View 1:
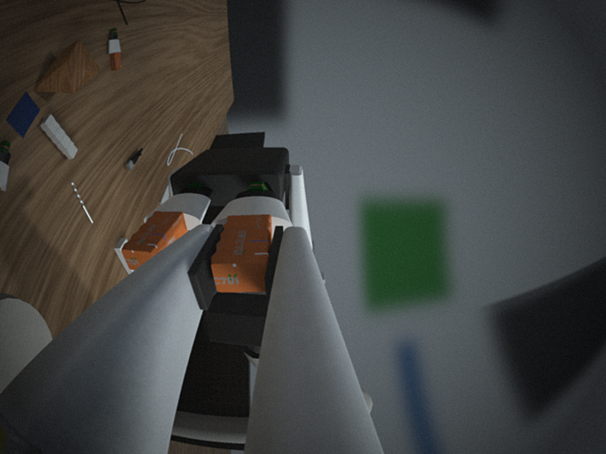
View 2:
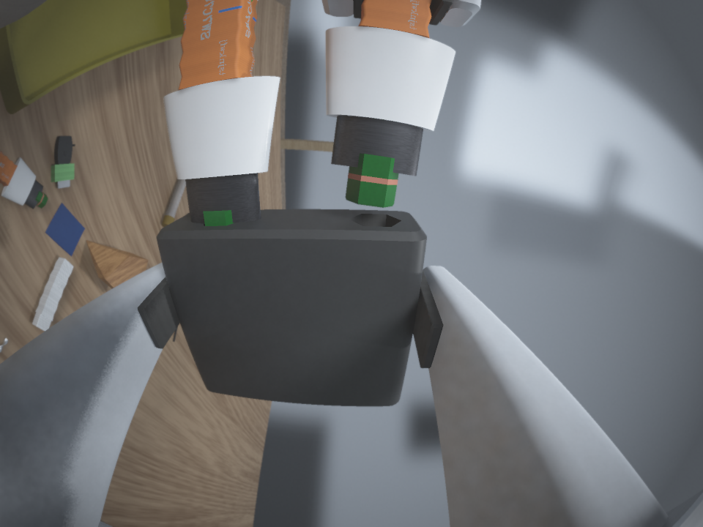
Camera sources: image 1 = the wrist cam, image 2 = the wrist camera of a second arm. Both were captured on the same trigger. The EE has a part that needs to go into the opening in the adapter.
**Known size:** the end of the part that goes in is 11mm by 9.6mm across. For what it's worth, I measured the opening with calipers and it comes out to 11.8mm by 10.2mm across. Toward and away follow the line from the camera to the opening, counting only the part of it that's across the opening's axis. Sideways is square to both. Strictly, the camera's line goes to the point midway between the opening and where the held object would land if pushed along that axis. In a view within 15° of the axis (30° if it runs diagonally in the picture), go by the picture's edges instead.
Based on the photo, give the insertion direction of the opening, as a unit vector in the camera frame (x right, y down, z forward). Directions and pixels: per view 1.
[0.01, -0.53, 0.85]

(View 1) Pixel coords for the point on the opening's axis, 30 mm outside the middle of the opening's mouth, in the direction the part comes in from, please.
[249, 221]

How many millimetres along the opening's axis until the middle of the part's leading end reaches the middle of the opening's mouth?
3 mm

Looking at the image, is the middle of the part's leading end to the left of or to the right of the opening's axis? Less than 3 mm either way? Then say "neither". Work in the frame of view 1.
neither

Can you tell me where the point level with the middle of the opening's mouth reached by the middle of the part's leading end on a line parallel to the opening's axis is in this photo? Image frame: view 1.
[258, 188]

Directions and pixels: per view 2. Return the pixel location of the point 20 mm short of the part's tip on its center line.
[381, 115]

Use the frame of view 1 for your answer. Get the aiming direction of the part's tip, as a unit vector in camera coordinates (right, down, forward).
[-0.10, -0.46, 0.88]

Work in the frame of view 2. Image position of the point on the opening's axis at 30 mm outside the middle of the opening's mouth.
[380, 82]

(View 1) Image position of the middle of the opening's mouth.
[261, 191]

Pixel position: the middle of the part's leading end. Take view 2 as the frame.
[369, 202]

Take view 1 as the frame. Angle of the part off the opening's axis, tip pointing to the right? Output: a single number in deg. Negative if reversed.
-4

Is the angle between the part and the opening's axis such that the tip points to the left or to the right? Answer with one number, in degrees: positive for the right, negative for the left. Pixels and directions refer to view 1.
-4

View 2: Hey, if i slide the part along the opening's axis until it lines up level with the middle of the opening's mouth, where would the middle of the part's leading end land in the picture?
[368, 217]

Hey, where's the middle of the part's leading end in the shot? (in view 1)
[257, 190]

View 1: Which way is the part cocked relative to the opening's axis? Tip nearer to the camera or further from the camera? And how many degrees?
6 deg further

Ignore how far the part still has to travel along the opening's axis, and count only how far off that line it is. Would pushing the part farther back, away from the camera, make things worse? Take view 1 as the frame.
No

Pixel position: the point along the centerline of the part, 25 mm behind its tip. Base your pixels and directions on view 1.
[253, 211]

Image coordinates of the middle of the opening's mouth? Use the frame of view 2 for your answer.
[375, 219]

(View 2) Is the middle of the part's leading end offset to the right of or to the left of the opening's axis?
left

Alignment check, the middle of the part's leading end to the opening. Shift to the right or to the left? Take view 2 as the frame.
right
